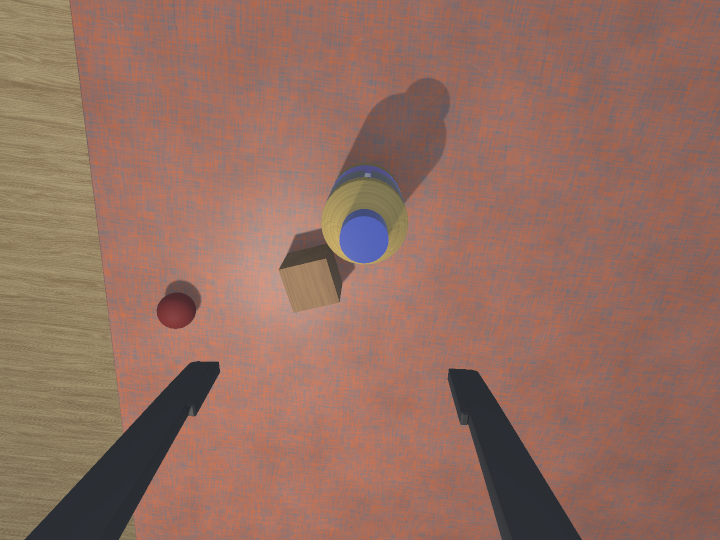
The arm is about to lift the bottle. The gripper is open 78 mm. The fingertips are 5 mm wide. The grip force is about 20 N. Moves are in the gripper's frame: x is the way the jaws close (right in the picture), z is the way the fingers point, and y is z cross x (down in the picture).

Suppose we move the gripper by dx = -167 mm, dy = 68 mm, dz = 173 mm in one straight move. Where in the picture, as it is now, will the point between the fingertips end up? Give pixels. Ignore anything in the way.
(140, 305)

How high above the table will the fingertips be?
47 mm

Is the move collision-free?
Yes.

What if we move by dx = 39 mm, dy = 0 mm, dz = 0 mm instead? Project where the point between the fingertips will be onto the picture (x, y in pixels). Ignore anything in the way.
(446, 373)

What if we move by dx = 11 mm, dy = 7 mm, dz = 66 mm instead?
(365, 304)

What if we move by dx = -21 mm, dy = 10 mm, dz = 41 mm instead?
(294, 332)
